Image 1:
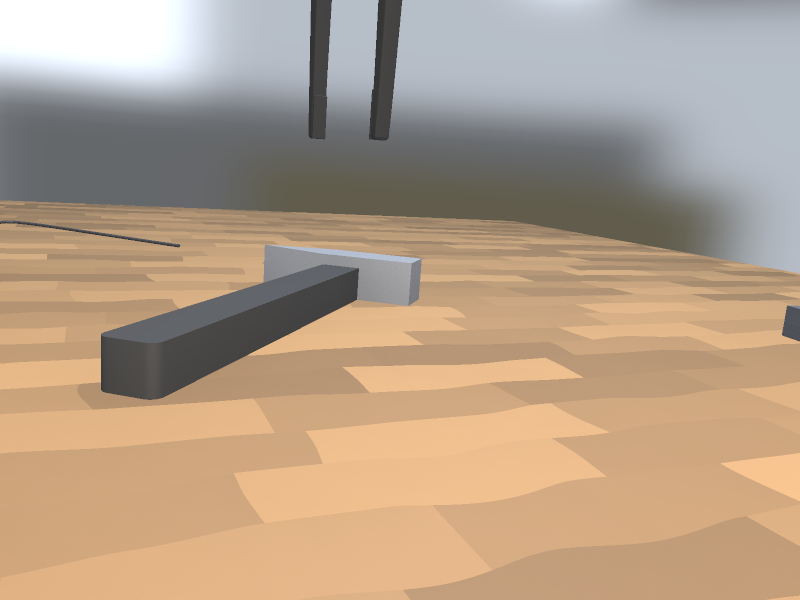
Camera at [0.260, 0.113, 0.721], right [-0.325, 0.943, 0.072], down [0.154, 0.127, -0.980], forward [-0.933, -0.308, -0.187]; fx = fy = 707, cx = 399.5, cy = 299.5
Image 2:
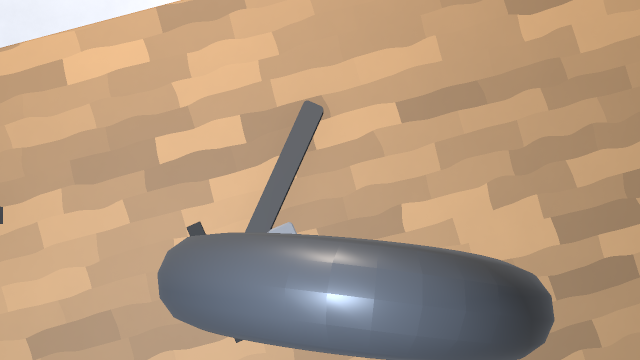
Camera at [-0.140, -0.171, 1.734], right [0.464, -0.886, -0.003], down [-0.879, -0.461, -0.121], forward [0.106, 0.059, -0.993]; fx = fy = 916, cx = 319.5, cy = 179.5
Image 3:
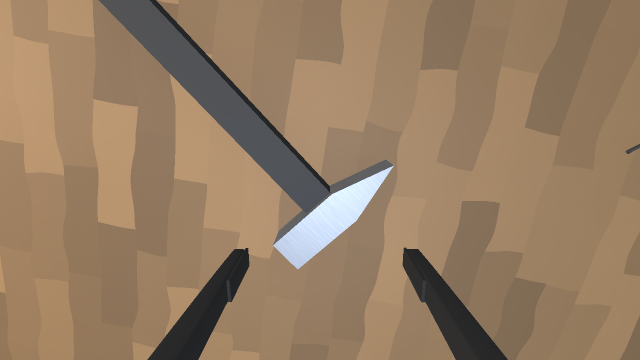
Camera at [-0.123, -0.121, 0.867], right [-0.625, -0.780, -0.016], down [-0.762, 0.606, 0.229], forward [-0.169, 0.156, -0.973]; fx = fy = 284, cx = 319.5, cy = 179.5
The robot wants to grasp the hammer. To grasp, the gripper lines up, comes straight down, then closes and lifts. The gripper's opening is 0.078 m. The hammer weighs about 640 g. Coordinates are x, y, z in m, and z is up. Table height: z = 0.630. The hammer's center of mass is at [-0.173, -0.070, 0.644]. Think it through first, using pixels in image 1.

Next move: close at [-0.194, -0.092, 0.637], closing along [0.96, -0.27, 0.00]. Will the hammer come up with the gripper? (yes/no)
Open fingertips: [289, 285] and [361, 275]
Their height above the table: 0.007 m
Way in: clear.
The fingers overlap it by 0.021 m from their tips.
Width at the pads: 0.028 m
Once gripped, the pads press on it about 10° from head-on.
Weight: about 640 g
Center of mass: [344, 278], 0.027 m horizontally from the middle of where it's gripped
The pads can hold that.
Answer: yes
